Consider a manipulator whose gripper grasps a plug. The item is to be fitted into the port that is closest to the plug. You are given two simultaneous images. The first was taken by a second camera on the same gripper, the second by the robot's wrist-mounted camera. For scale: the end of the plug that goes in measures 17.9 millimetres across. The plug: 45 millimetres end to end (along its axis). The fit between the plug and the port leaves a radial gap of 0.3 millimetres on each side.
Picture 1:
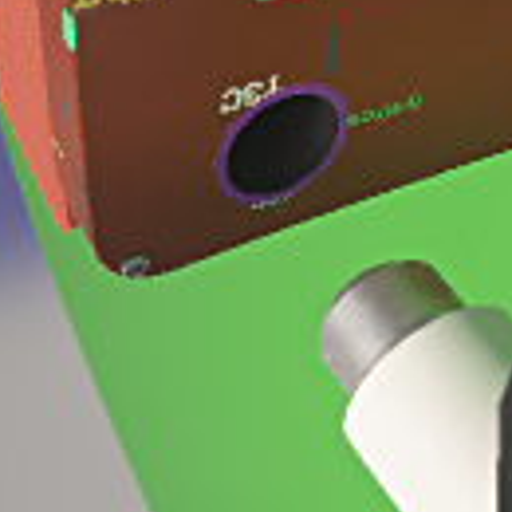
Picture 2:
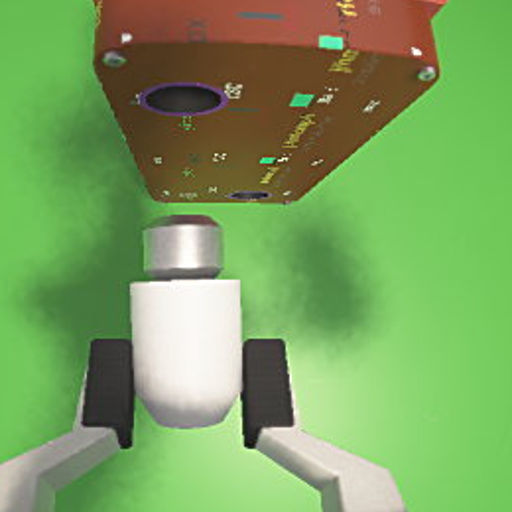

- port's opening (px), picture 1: (283, 145)
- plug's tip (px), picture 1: (368, 300)
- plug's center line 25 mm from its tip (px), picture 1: (486, 447)
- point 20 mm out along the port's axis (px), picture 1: (354, 238)
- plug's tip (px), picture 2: (182, 218)
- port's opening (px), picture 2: (183, 100)
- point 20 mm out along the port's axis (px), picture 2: (183, 179)
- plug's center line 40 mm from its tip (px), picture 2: (188, 398)
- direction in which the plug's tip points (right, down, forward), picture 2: [-0.03, -1.00, 0.01]
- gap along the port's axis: 30 mm
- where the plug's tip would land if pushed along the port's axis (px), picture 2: (182, 94)
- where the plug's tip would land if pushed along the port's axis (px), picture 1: (259, 153)

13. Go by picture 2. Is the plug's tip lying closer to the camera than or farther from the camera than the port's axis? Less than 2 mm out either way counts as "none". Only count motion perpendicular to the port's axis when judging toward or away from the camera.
closer

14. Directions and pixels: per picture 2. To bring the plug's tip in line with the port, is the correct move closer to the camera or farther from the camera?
farther

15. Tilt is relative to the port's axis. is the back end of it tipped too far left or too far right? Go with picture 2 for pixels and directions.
right

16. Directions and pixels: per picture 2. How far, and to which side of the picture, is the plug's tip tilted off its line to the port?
2° to the left

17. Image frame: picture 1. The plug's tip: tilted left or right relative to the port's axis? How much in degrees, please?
left, 1°
